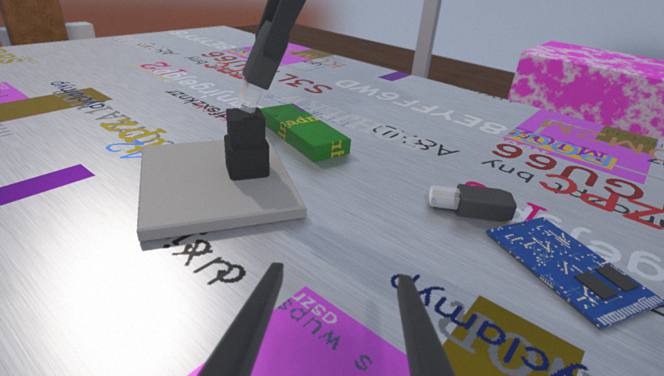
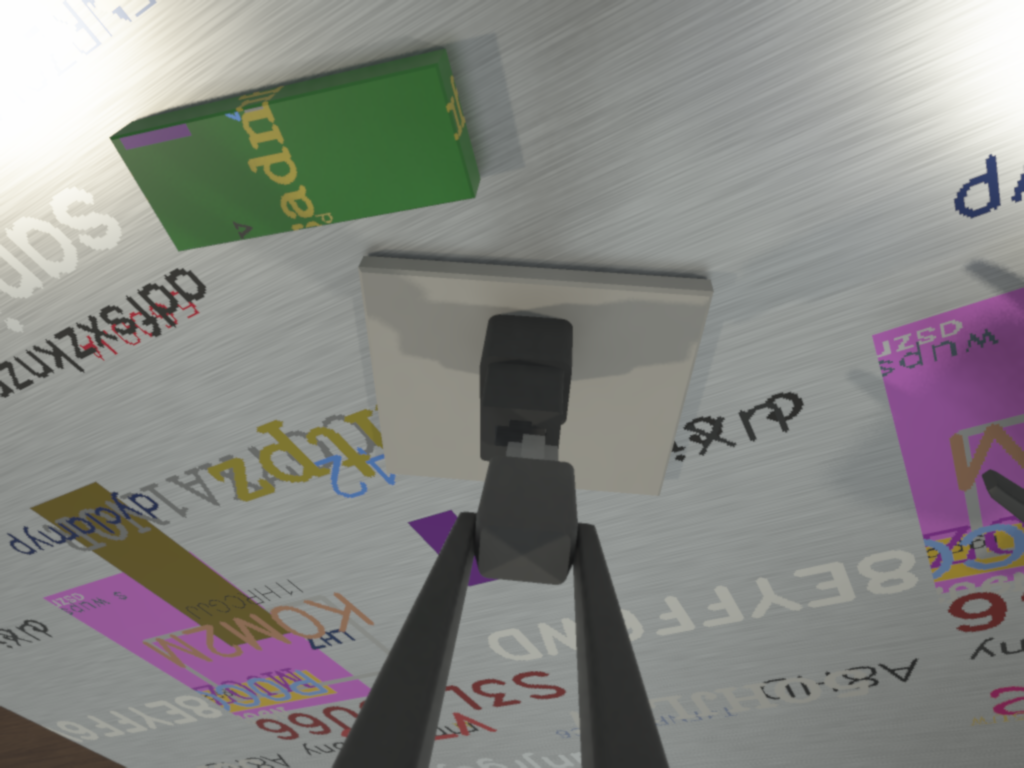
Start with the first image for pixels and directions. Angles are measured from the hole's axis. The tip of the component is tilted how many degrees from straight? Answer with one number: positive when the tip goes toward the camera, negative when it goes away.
+4°
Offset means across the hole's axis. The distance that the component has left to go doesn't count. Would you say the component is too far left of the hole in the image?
Yes
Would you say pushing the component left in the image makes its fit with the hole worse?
Yes
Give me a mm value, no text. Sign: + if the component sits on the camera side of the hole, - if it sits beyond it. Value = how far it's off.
3.5
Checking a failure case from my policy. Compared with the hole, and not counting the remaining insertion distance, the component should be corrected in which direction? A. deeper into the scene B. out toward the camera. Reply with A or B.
A
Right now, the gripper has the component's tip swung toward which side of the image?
Left
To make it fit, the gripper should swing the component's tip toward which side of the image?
Right
